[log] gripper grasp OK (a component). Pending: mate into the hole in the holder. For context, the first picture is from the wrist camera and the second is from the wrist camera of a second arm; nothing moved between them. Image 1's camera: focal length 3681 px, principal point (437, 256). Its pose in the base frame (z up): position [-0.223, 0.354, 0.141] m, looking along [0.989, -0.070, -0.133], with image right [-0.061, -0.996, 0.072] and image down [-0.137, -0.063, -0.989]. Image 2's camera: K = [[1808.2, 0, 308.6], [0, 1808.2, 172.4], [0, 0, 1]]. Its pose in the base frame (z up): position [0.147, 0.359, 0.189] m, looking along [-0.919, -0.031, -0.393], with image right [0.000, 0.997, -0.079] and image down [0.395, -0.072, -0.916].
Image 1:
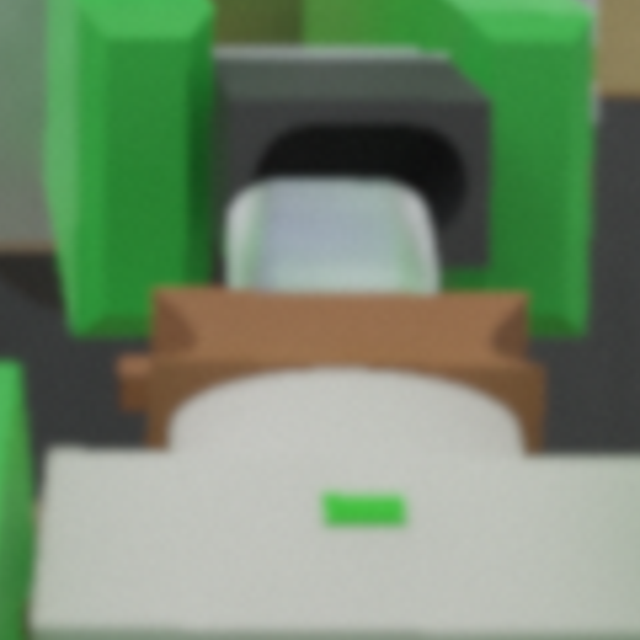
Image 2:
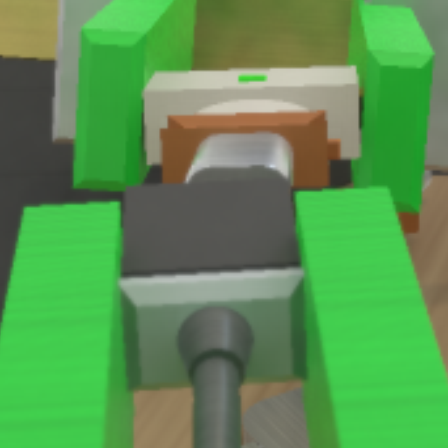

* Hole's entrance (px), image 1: (361, 184)
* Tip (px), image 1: (328, 227)
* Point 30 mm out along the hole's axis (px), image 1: (428, 278)
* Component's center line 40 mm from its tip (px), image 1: (353, 530)
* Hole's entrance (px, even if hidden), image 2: (209, 229)
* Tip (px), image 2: (237, 191)
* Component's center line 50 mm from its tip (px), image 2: (254, 114)
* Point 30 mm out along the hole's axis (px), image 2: (203, 126)
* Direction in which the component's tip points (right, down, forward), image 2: [-0.01, 0.19, -0.98]
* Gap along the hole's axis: 11 mm
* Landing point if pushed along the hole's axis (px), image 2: (241, 233)
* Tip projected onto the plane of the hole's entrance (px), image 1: (308, 195)

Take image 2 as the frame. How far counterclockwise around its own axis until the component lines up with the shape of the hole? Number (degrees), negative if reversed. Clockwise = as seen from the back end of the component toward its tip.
0

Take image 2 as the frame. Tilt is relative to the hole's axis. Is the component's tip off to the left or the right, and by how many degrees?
The left, 4°

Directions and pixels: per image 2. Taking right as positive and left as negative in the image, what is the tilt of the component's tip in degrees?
-4°

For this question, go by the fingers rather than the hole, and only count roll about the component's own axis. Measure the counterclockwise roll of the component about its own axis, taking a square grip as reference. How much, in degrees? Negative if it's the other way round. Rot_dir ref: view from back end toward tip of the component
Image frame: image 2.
-6

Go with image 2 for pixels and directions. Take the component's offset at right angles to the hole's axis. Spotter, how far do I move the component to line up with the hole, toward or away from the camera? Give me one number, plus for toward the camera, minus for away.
+1 mm

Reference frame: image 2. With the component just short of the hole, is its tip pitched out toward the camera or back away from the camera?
Out toward the camera

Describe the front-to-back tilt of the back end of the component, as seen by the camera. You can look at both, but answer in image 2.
Leaning away from the camera

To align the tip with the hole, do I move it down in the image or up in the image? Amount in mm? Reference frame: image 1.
Up, 1 mm
